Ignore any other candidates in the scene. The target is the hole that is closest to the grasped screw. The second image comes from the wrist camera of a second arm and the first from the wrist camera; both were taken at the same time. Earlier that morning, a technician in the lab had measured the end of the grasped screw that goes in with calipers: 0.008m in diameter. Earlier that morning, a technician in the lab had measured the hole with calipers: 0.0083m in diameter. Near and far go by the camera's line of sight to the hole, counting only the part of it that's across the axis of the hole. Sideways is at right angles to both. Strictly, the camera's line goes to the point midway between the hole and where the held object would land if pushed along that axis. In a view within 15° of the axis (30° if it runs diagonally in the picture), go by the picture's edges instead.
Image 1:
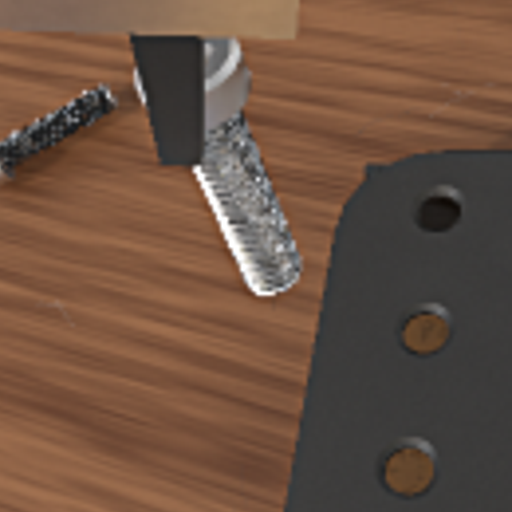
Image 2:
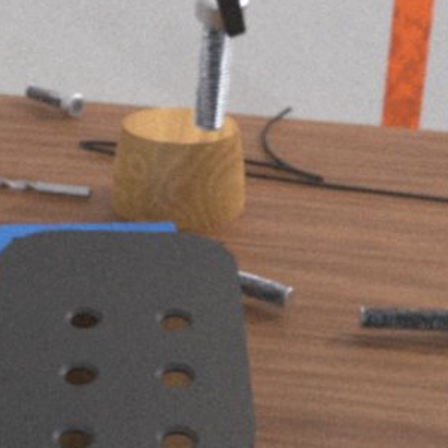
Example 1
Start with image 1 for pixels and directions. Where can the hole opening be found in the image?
(407, 467)
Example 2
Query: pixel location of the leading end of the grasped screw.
(273, 272)
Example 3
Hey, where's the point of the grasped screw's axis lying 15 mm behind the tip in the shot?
(241, 195)
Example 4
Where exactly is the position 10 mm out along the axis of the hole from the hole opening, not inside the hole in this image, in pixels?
(396, 443)
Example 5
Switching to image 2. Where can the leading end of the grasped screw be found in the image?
(208, 123)
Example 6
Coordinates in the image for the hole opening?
(174, 319)
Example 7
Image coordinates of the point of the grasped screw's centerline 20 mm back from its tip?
(215, 57)
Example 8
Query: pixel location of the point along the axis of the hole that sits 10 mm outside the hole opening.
(175, 290)
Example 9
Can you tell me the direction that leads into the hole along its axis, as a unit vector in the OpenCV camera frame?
[-0.04, 0.85, 0.52]
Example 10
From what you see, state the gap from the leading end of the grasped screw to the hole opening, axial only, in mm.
63.2 mm
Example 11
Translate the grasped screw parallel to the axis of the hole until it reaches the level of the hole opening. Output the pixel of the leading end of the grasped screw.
(197, 321)
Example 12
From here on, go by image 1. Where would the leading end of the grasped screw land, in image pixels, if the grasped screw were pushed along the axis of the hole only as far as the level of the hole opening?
(369, 460)
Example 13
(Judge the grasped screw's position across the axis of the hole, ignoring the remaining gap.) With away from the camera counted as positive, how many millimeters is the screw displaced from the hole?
4.1 mm
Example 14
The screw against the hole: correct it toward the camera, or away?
toward the camera
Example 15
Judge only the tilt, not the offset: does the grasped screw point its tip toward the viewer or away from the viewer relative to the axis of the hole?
Toward
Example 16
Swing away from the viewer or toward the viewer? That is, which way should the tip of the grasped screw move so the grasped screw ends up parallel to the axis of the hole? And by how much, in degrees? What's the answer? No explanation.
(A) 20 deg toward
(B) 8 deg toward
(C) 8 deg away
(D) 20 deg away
C
